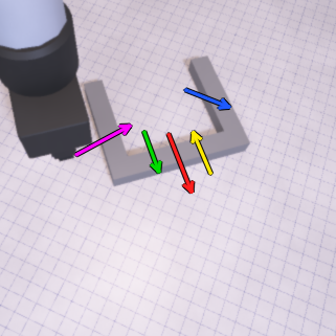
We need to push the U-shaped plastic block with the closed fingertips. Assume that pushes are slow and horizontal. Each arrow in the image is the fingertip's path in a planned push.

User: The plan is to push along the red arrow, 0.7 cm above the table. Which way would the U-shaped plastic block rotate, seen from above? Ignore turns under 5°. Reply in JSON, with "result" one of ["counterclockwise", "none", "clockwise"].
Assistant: {"result": "none"}
